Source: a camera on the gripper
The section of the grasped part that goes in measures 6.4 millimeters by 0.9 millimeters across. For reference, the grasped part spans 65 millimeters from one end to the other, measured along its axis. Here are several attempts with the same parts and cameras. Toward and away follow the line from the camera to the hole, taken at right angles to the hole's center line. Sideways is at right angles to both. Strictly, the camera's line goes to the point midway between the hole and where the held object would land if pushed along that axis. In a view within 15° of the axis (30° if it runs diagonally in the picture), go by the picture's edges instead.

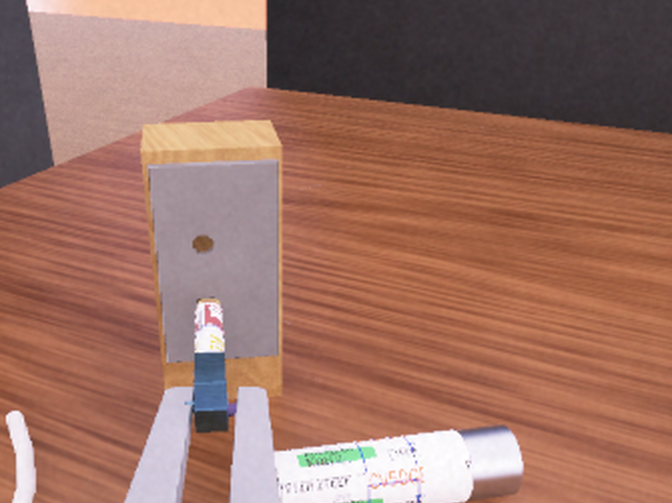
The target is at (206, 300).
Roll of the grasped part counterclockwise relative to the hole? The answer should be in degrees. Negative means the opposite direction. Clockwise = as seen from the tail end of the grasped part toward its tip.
0
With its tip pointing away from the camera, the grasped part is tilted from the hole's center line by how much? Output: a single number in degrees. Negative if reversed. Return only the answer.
2
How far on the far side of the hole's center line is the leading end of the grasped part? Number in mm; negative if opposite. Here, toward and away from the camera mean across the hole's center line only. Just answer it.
-1.4
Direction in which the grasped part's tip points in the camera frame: [-0.09, -0.51, 0.86]

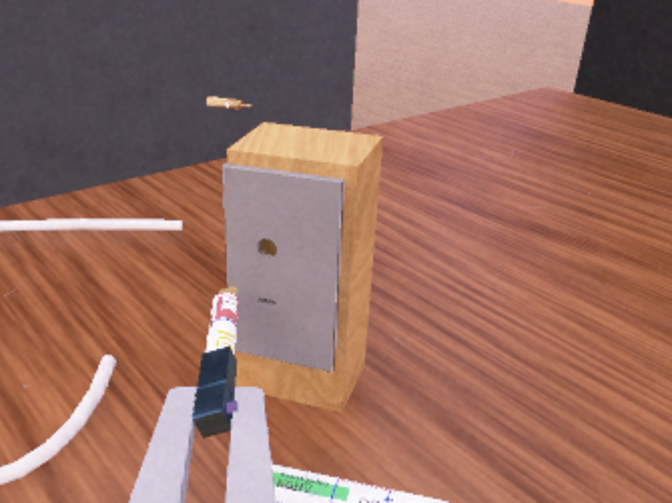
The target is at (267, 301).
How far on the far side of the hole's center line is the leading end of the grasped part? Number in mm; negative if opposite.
-2.0
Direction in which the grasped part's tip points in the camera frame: [0.00, -0.57, 0.82]

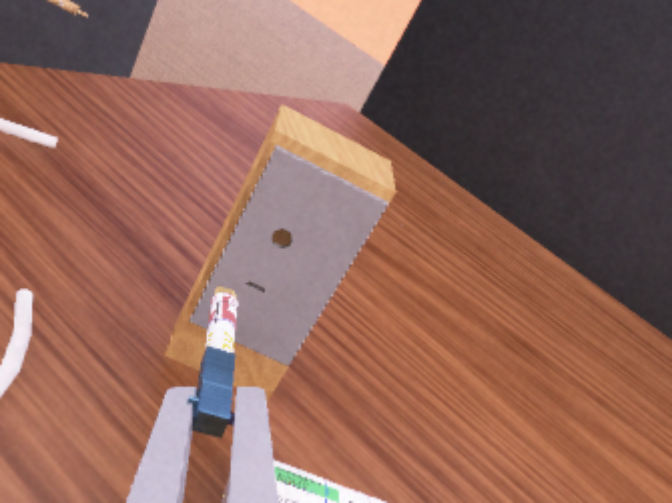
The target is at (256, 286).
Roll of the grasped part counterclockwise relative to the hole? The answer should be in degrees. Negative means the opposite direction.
6
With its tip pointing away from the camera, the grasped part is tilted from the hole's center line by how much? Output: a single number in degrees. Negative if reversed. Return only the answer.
-1
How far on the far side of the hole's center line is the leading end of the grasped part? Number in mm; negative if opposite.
-1.3
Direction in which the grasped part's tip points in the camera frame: [0.00, -0.57, 0.82]

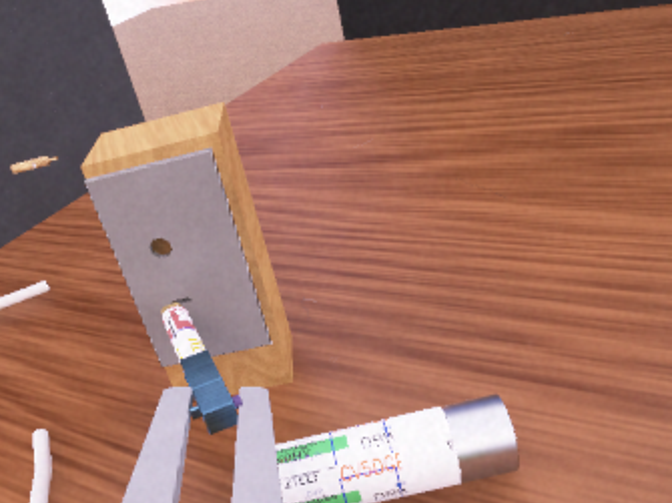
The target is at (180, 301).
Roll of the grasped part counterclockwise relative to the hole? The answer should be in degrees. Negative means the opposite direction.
-2
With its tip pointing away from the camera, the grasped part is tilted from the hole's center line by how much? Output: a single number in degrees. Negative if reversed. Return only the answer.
10
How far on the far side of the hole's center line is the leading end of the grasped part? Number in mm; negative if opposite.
1.7
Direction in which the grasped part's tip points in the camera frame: [-0.31, -0.47, 0.83]

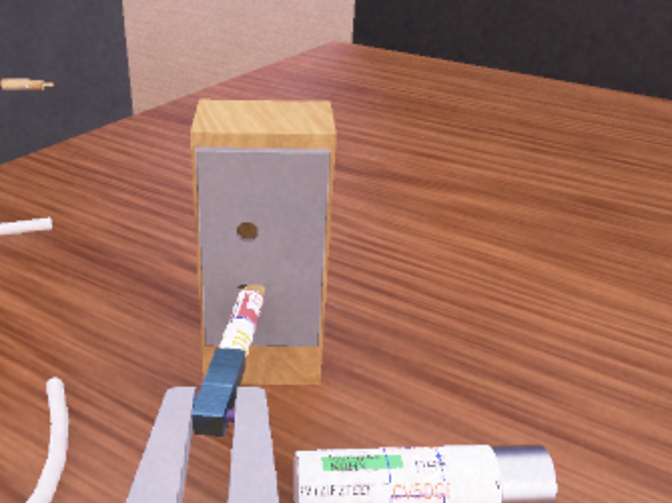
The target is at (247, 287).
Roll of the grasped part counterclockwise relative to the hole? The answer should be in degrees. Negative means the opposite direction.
1
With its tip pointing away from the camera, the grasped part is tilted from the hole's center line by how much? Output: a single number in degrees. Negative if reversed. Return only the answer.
-1
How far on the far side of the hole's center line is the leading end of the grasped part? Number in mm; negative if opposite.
-1.3
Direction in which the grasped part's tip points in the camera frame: [0.15, -0.59, 0.80]

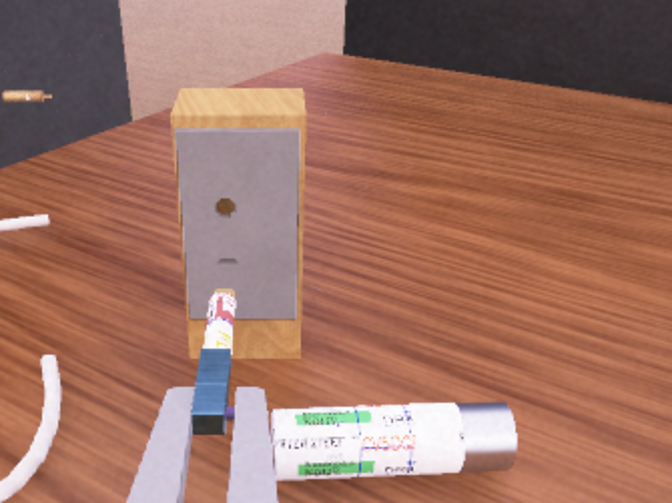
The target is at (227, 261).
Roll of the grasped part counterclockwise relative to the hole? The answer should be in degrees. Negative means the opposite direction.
0
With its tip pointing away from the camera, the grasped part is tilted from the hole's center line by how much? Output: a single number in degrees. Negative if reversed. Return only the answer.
0
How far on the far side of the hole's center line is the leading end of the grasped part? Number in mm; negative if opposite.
0.0
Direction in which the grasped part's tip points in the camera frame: [0.00, -0.57, 0.82]

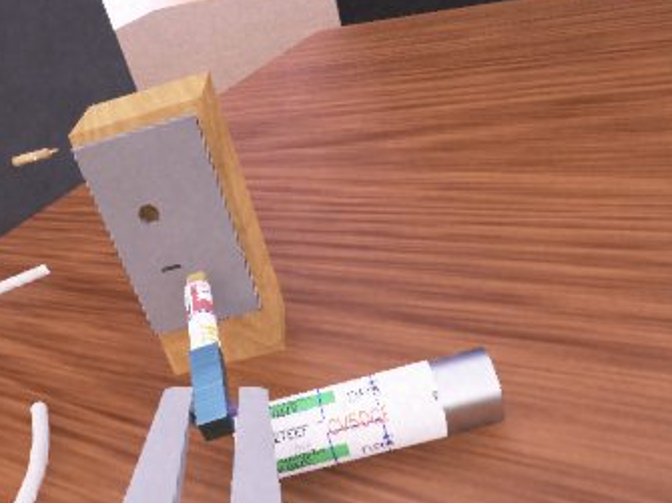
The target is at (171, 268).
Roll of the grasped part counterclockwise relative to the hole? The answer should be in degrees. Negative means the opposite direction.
1
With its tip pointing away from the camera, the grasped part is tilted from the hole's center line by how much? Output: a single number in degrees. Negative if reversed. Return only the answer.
-4
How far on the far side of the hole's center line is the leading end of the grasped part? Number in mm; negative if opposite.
-4.4
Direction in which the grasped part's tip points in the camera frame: [-0.16, -0.65, 0.74]

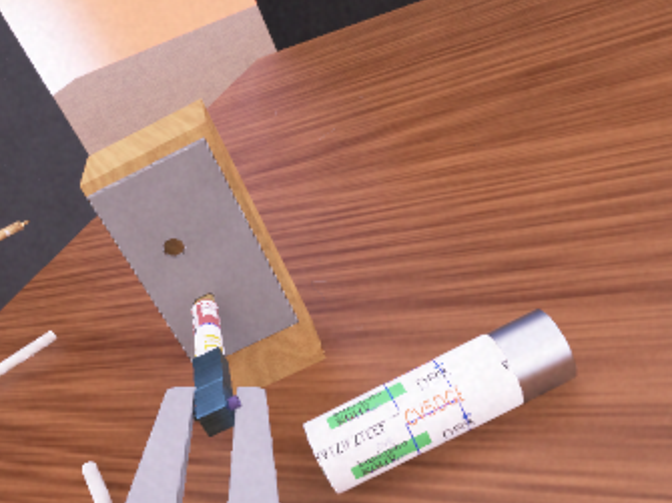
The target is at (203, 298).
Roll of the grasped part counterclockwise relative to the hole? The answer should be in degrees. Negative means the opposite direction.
0
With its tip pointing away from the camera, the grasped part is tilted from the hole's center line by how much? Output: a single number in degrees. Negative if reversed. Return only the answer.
0
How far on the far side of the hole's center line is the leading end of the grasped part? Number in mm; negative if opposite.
-0.1
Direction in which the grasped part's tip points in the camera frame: [-0.13, -0.52, 0.85]
